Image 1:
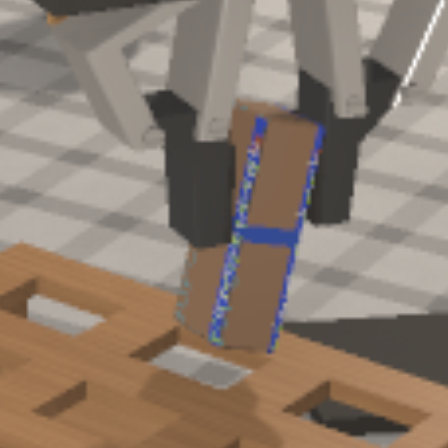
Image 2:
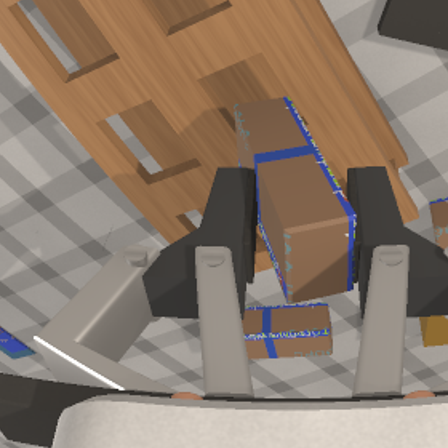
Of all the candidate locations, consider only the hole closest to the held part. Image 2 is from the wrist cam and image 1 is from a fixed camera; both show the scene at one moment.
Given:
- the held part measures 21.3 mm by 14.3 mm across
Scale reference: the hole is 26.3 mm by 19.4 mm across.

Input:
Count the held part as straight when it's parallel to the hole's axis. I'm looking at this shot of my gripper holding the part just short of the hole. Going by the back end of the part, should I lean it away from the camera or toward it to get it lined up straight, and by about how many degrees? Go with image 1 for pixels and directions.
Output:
Toward the camera, 14°
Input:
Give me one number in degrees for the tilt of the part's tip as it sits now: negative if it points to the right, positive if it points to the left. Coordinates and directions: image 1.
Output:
+10°
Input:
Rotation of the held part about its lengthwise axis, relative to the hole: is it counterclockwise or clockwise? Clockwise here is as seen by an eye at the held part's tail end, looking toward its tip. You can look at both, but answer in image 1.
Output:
clockwise
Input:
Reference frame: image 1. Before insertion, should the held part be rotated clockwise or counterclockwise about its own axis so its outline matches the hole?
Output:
counterclockwise
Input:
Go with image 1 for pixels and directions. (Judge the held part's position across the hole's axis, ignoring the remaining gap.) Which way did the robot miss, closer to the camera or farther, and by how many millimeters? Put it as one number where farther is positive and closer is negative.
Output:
-3.4 mm
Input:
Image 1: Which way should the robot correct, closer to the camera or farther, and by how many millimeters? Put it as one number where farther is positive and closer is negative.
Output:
+3.4 mm
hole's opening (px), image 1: (200, 357)
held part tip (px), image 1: (222, 337)
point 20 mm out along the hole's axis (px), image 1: (203, 275)
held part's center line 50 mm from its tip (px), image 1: (271, 117)
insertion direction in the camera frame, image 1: [-0.02, 0.94, 0.33]
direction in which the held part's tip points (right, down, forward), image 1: [-0.21, 0.97, 0.10]
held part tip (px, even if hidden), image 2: (262, 134)
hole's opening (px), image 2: (253, 103)
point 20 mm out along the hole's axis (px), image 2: (249, 152)
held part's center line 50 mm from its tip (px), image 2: (319, 259)
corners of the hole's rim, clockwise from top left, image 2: (196, 79), (261, 52), (308, 124), (246, 148)
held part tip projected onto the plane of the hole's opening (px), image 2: (264, 118)
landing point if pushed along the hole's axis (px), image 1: (221, 364)
